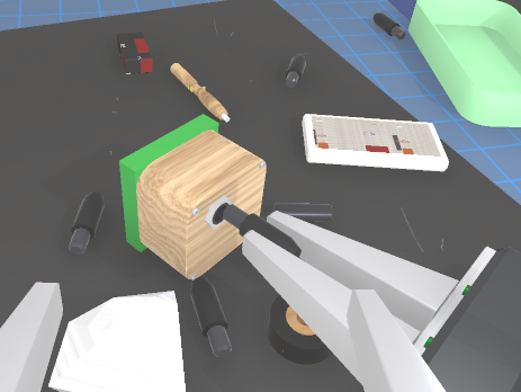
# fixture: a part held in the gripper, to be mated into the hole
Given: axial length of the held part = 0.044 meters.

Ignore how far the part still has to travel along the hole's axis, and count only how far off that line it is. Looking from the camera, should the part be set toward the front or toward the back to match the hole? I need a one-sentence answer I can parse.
It should be set toward the front.

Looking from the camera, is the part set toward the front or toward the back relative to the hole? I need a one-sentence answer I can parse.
It is set toward the back.
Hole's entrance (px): x=220, y=213
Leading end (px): x=226, y=210
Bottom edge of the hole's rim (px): x=215, y=221
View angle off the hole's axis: 63°
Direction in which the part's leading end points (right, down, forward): [-0.75, -0.49, 0.45]
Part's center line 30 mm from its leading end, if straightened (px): x=272, y=241
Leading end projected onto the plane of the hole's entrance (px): x=226, y=210
